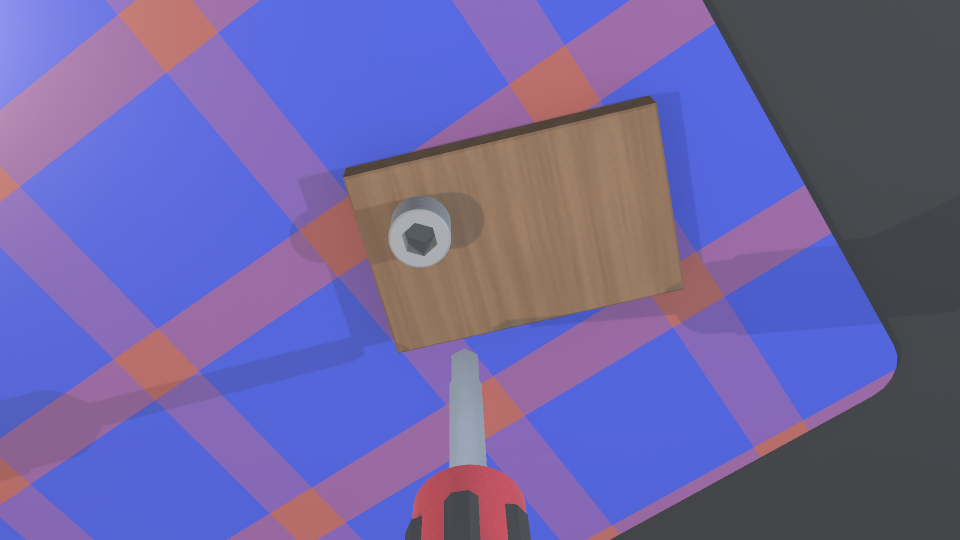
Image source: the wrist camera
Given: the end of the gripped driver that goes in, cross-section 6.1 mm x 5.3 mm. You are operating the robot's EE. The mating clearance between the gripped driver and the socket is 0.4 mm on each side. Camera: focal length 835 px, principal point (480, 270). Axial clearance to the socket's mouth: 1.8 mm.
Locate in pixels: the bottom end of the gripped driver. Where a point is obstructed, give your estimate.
(464, 360)
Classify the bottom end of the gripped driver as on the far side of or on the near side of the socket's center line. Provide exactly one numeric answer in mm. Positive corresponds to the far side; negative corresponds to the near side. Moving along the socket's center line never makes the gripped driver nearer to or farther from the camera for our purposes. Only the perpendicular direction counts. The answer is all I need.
25.1
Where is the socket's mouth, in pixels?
(419, 239)
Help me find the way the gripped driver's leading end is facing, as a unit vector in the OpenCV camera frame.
[-0.03, -0.40, 0.92]
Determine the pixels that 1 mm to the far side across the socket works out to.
4.9
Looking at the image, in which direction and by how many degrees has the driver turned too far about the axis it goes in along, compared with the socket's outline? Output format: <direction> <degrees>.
clockwise 12
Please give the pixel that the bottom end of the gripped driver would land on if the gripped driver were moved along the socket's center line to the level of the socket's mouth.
(464, 356)
